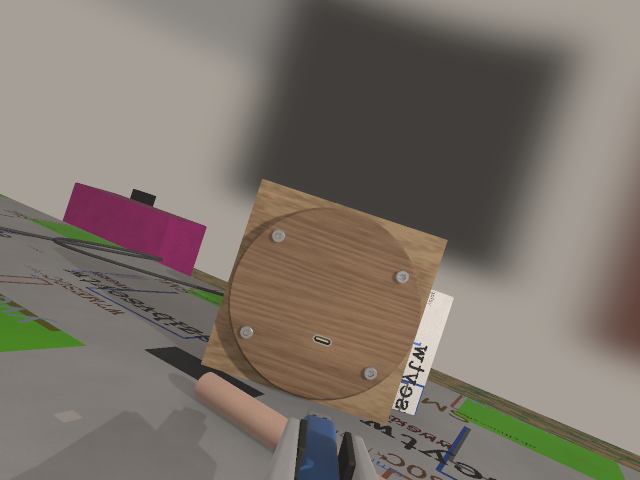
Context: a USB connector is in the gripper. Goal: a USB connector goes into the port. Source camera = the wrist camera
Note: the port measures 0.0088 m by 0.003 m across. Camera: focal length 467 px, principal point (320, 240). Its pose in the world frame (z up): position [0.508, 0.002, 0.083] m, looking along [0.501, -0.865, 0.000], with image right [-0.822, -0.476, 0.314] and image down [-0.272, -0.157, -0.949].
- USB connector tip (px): (318, 416)
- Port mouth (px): (322, 340)
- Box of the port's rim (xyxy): [314, 335, 330, 344]
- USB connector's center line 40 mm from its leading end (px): (318, 478)
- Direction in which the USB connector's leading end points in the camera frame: [0.00, 0.00, 1.00]
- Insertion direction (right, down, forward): [0.00, 0.00, 1.00]

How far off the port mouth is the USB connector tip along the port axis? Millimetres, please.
Unclear when looking along the axis: roughly 77 to 103 mm. A look from the side would settle it.
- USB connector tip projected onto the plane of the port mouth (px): (319, 352)
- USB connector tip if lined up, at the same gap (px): (323, 398)

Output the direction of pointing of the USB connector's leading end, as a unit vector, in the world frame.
[0.50, -0.87, 0.00]

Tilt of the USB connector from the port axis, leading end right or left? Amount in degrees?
0.0°

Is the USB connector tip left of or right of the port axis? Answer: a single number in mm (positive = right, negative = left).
-1.6

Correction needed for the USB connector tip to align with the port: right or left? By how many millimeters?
Right, 1.6 mm

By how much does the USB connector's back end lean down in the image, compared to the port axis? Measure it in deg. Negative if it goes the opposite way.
0.0

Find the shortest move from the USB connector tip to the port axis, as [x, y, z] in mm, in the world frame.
[0.3, 0.2, 6.3]

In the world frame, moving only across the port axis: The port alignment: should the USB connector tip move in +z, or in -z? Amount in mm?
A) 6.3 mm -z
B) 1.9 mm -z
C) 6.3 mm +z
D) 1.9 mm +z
C

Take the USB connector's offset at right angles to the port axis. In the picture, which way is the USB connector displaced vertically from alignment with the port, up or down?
Down
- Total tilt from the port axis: 0.0°
